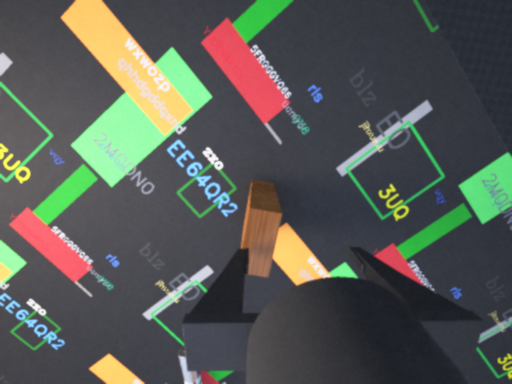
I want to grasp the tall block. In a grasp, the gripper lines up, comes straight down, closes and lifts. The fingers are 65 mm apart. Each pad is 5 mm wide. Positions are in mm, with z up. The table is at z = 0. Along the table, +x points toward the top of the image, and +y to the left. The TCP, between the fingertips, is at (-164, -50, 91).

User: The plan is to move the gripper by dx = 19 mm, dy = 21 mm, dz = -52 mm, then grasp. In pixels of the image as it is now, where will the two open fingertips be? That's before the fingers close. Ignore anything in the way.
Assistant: (225, 200) and (303, 199)

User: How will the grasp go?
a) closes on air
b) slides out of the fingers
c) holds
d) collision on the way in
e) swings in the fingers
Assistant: c

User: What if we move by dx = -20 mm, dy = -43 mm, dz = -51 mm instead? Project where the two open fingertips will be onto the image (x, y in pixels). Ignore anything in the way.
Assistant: (300, 243) and (375, 242)

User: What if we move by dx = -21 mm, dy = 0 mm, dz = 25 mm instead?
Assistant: (248, 304) and (359, 303)

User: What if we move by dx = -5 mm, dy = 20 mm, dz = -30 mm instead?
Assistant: (224, 238) and (307, 237)

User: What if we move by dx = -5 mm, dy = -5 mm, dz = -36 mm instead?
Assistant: (256, 235) and (337, 234)
